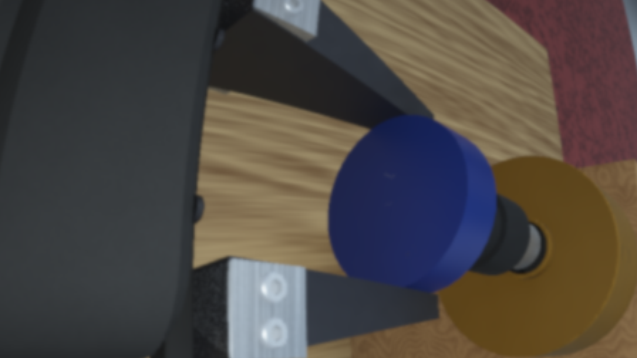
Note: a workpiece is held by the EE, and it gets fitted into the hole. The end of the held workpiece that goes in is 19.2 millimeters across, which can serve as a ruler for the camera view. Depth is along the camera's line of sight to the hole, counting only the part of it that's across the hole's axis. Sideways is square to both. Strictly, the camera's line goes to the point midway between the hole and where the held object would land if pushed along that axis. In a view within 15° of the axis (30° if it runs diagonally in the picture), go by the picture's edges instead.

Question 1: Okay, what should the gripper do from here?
It's lined up and straight, so push it straight in.
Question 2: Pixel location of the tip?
(519, 245)
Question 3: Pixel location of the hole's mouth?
(521, 247)
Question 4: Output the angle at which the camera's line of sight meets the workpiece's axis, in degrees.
29
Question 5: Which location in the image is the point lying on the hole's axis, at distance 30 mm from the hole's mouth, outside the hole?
(483, 233)
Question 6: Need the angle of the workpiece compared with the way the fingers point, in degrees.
0
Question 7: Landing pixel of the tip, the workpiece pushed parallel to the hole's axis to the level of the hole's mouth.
(521, 246)
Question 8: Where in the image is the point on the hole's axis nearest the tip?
(519, 246)
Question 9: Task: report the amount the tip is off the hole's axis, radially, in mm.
0.4
